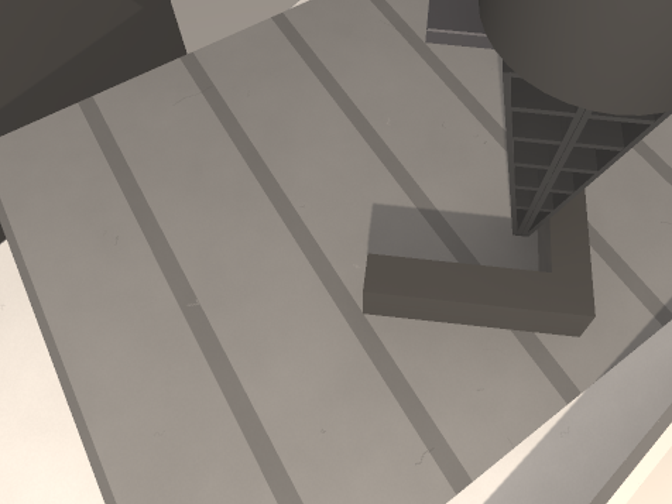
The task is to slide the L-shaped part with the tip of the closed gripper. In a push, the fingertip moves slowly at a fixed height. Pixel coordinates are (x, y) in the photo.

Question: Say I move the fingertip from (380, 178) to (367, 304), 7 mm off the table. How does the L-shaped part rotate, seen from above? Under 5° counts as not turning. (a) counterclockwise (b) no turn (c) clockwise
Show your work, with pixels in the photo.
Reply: In the photo, it goes mostly down.
The center of mass is at (510, 266). Projected to the push's height, it's at (508, 271).
The push's line passes left of the center of mass.
Pushing down, left of the center of mass, turns it counterclockwise.
Answer: a
